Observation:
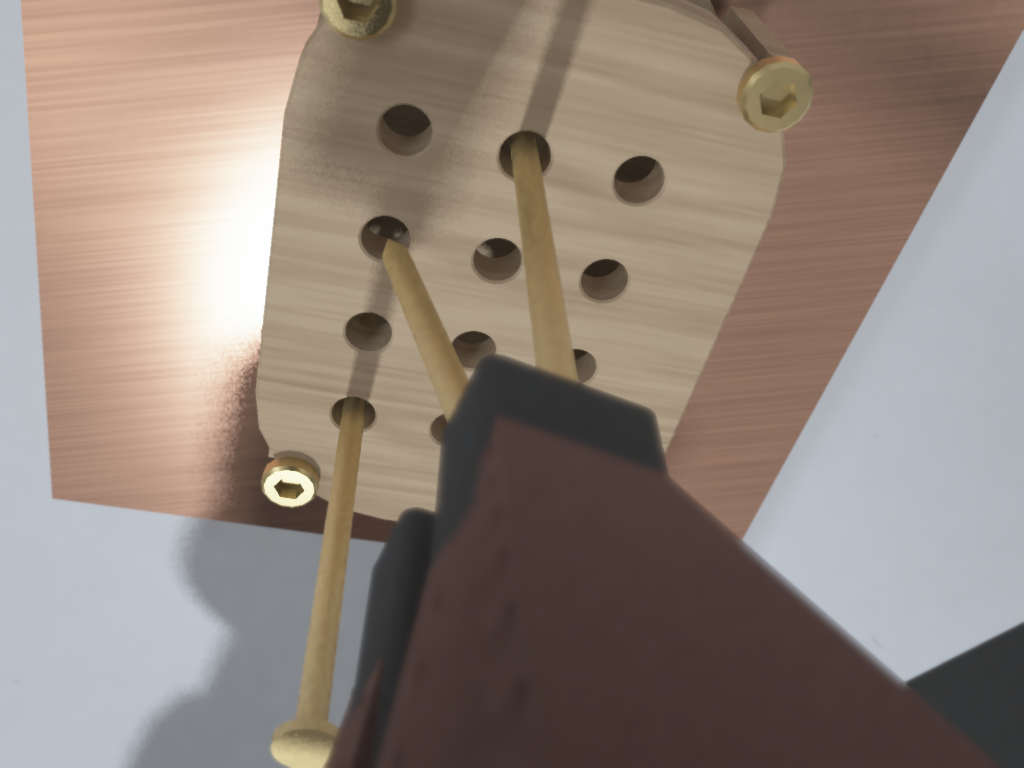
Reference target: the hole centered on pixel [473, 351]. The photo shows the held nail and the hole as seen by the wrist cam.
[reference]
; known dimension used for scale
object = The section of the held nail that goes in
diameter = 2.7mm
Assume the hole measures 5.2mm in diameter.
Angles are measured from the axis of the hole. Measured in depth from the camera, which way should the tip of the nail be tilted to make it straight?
Toward the camera
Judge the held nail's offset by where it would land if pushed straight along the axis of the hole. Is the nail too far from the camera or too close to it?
Too close to the camera, by 15 mm.
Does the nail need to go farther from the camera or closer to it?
Farther from the camera, by 15 mm.
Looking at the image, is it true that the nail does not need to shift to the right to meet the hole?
No
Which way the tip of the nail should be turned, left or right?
It should be turned to the right.
